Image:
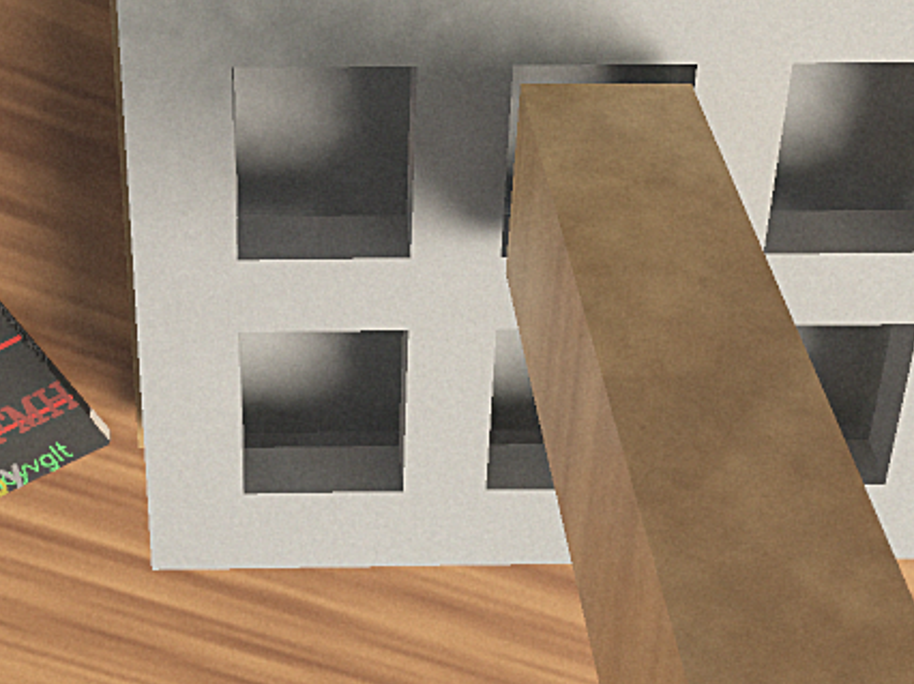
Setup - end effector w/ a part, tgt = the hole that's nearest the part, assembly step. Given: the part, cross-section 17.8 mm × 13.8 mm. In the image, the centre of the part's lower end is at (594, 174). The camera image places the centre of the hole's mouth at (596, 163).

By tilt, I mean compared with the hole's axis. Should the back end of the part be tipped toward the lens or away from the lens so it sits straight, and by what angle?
Away from the lens, 3°
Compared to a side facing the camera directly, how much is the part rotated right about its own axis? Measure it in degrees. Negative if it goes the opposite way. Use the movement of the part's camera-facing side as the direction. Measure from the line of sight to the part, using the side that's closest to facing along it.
+20
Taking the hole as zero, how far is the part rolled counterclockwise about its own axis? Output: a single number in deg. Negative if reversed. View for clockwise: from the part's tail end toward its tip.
-1
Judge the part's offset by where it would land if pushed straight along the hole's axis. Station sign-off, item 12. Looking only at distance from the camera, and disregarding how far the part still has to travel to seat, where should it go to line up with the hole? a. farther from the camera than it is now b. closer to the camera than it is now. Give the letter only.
a
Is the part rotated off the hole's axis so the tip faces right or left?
left
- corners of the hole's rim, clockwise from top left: (513, 65), (697, 63), (673, 255), (500, 257)
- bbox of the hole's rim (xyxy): [500, 63, 697, 257]
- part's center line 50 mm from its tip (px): (717, 562)
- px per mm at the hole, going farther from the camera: 9.9
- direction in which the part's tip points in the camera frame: [-0.05, -0.54, 0.84]
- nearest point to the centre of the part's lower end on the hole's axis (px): (600, 182)
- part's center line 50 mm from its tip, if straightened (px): (694, 601)
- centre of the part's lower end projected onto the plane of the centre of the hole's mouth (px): (589, 156)
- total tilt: 4 degrees
